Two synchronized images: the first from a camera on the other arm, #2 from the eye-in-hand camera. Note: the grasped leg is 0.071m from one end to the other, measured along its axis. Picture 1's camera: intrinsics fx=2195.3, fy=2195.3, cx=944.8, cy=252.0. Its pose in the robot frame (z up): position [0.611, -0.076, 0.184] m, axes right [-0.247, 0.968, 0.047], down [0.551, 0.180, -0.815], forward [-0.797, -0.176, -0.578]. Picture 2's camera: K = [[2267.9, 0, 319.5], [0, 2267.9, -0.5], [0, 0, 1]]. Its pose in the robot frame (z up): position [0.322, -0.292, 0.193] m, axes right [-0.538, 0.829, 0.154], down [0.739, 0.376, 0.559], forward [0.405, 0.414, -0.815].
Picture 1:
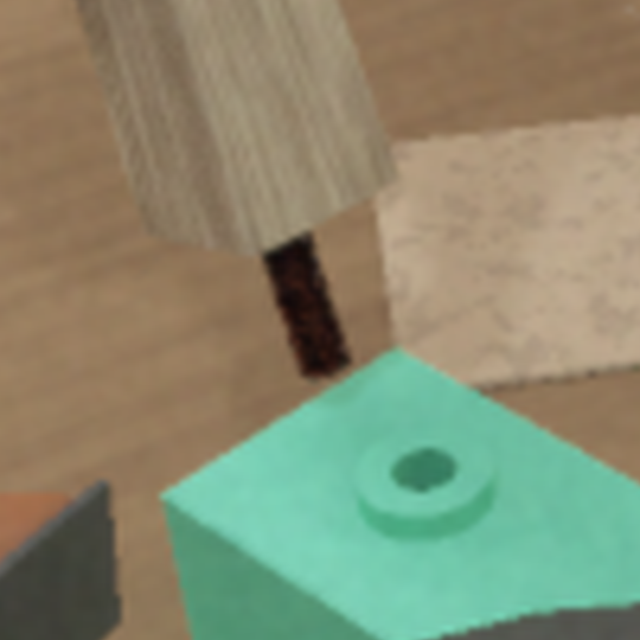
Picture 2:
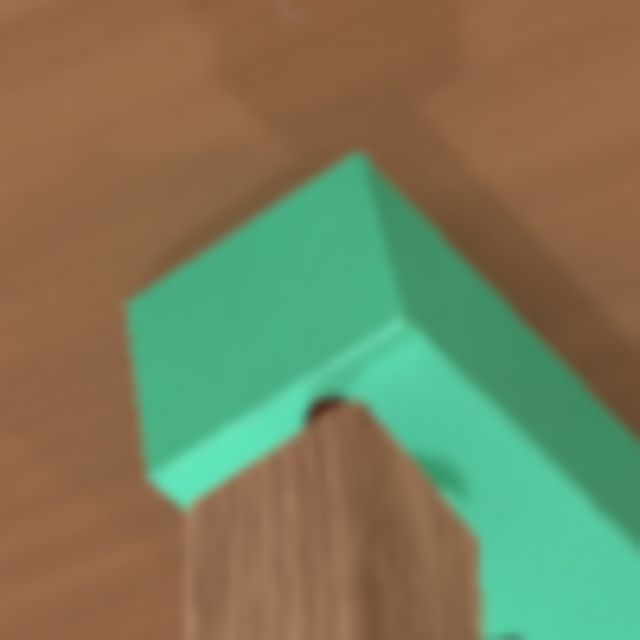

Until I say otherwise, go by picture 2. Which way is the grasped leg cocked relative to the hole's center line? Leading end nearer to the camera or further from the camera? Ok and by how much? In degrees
16 deg further
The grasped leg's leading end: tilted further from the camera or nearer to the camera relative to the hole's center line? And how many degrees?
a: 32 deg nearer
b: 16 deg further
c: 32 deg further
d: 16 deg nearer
b
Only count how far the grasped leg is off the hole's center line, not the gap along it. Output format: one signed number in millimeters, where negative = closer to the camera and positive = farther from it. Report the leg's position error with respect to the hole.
-19.8
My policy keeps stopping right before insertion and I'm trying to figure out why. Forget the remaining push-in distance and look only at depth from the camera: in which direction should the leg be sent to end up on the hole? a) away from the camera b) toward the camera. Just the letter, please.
a
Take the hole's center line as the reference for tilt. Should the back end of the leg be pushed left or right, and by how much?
Right, 6°
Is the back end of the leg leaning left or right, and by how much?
Left, 6°
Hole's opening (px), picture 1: [424, 470]
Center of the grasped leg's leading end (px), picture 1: [325, 367]
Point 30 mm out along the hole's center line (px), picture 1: [396, 233]
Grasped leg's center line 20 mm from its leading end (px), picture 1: [271, 201]
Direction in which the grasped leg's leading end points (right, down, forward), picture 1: [0.17, 0.90, 0.41]
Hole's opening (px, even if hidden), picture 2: [404, 531]
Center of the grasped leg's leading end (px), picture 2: [331, 418]
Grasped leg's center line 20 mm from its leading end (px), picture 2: [333, 530]
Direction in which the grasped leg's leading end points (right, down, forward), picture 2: [0.00, -0.34, 0.94]
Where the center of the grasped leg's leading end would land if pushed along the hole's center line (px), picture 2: [330, 411]
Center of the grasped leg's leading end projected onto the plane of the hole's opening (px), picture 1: [326, 374]
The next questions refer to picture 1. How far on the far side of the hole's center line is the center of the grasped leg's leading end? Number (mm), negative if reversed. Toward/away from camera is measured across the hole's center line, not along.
18.4
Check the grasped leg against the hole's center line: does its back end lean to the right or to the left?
Left
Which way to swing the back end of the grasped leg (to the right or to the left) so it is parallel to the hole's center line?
Right
